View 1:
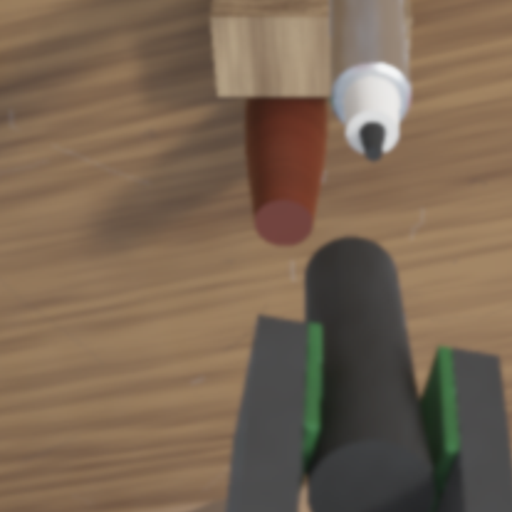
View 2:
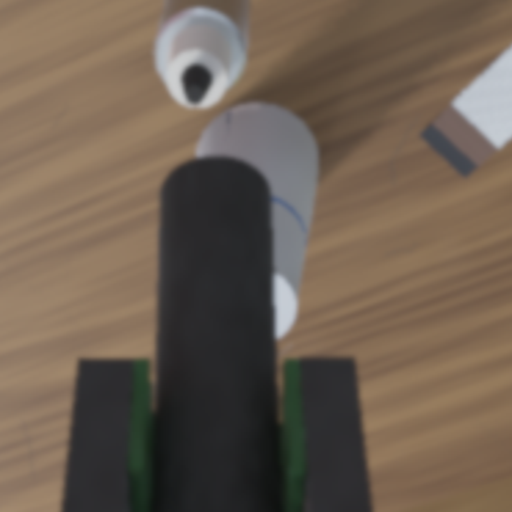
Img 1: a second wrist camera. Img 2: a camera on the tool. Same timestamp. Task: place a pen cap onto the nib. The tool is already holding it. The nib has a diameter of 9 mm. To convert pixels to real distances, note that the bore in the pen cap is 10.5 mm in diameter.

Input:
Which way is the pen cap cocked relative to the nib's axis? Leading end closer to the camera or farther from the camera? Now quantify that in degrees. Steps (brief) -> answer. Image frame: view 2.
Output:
If it were straight, the pen cap would be seen about 27° from end-on
It's seen about 44° from end-on
Its tail end leans 44 - 27 = 17° farther from the camera, so its leading end points closer to the camera
Answer: 17° closer
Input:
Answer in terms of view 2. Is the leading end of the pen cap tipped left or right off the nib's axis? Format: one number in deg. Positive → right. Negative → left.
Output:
-5
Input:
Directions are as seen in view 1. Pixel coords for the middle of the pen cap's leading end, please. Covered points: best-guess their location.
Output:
[351, 280]
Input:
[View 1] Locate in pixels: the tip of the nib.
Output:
[373, 154]
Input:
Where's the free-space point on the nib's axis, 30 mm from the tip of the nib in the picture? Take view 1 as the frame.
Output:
[380, 287]
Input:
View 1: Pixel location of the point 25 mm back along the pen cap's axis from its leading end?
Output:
[358, 364]
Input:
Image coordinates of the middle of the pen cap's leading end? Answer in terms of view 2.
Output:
[215, 195]
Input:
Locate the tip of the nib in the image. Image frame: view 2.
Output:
[194, 95]
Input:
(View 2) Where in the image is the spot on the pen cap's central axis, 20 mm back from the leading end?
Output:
[216, 327]
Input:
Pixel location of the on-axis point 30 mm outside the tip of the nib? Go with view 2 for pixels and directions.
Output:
[179, 198]
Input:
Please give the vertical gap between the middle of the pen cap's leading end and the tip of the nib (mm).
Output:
29.2
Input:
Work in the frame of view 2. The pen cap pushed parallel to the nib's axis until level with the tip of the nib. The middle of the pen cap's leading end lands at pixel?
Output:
[225, 95]
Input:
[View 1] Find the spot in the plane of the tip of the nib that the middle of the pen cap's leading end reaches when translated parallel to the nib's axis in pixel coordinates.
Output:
[347, 150]
